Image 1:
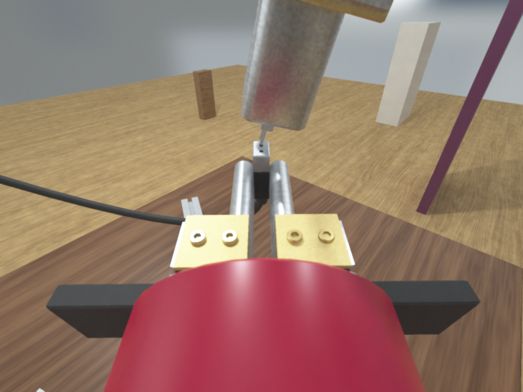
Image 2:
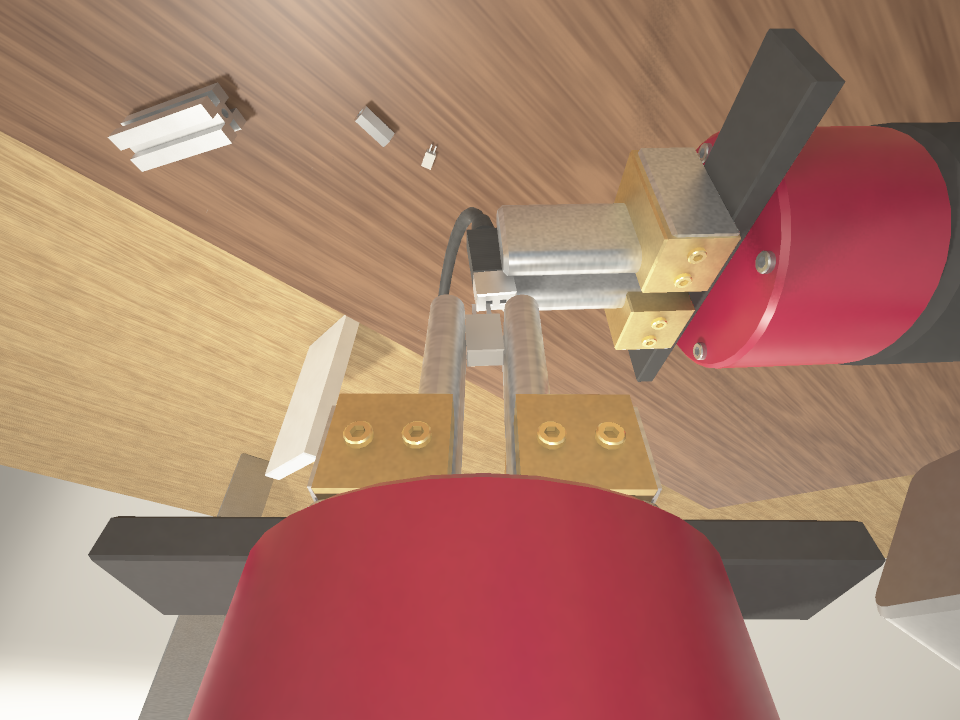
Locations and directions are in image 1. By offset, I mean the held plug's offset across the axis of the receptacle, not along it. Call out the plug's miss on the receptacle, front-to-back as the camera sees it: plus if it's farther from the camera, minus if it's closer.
+3.9 mm
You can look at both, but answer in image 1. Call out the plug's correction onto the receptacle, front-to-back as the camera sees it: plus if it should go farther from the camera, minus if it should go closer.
-3.9 mm
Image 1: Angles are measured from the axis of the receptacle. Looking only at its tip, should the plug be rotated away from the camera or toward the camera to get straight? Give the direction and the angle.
Away from the camera, 5°
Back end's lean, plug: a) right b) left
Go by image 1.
a
